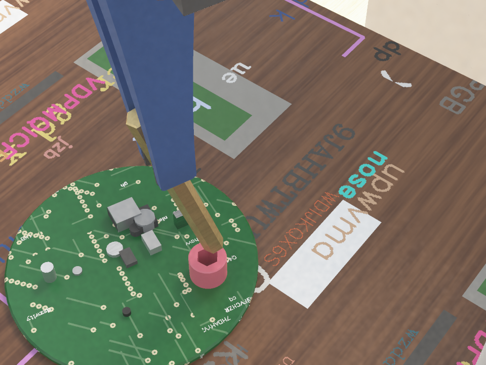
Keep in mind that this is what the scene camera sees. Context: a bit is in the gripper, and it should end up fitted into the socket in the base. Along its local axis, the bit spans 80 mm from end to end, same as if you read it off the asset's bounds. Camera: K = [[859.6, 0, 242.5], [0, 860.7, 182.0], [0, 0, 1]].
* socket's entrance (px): (207, 256)
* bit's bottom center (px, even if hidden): (214, 244)
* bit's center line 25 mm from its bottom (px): (193, 210)
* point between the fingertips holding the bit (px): (168, 167)
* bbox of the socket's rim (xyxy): [197, 247, 217, 265]
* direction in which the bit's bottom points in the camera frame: [0.24, 0.51, 0.83]
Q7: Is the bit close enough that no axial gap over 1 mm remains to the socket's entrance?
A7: no
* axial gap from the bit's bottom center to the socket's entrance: 5.4 mm
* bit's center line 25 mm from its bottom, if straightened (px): (212, 201)
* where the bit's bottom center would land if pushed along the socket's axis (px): (214, 253)
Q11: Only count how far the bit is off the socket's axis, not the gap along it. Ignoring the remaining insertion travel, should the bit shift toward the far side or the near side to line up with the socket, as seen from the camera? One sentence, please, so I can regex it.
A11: It should shift toward the near side.
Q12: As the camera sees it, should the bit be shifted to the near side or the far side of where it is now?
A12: the near side
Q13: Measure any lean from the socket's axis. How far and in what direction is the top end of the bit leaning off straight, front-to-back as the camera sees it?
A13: 7° toward the camera
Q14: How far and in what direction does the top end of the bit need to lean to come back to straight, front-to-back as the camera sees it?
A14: 7° away from the camera
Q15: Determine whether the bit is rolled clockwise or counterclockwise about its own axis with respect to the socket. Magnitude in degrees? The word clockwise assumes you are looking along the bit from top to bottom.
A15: clockwise, 2°
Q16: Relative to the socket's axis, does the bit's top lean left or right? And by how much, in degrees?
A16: left, 14°
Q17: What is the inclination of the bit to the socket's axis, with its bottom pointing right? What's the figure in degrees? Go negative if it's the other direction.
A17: 14
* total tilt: 16°
